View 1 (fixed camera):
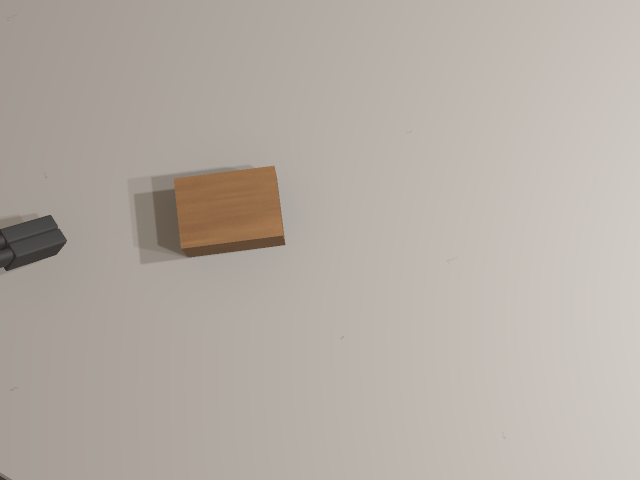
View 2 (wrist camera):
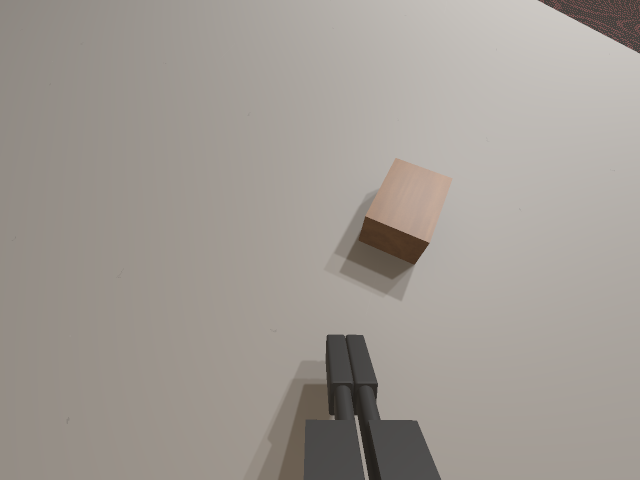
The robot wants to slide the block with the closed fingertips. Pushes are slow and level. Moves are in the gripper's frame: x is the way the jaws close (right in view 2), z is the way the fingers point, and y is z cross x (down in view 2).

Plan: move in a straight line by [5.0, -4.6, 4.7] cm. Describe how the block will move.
It slides, and turns counterclockwise by about 20° (seen from above).

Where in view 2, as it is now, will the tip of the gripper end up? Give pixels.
[420, 239]

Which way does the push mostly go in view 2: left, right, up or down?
up

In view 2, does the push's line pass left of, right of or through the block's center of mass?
Right of it

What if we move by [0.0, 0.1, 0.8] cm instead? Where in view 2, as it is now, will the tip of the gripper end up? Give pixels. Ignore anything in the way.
[342, 340]

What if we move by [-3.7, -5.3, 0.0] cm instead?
[270, 247]

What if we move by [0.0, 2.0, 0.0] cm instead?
[342, 382]
